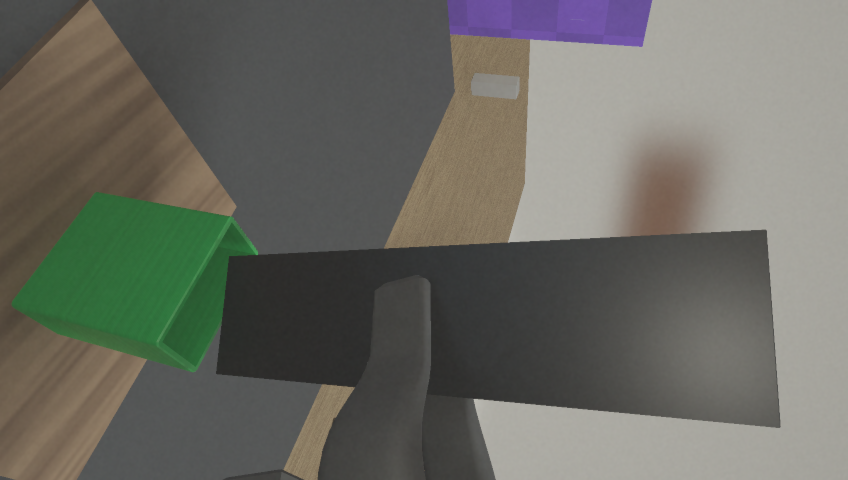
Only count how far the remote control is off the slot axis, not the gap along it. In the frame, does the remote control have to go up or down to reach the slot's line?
It has to go up in the frame.
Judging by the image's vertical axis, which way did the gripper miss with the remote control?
Down
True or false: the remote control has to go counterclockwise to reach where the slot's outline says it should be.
False.
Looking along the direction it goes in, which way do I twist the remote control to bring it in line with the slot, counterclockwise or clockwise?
Twist it 24° clockwise.
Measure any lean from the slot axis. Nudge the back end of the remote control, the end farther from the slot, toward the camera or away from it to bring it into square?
Away from it
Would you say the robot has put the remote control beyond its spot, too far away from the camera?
Yes
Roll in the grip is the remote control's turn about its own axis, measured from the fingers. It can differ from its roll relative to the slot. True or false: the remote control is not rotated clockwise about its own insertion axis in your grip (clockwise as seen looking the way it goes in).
True
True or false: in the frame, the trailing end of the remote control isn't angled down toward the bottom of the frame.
True
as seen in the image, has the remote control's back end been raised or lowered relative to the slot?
it's been raised.
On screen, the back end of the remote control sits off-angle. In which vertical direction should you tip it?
Down
